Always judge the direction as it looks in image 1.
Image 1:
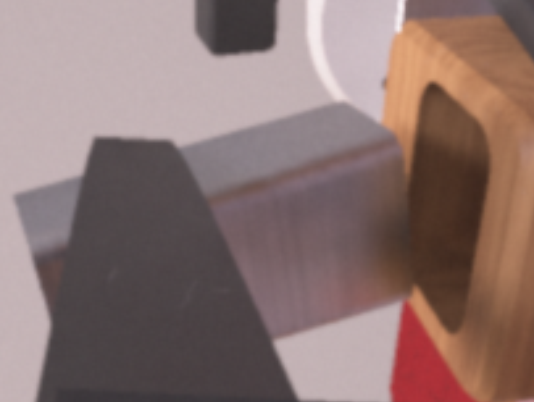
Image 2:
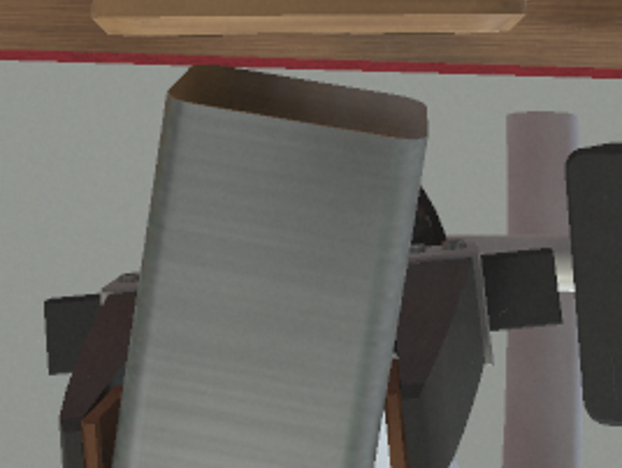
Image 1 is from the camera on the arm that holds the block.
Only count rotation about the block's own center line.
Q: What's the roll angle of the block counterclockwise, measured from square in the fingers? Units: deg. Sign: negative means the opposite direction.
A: 3
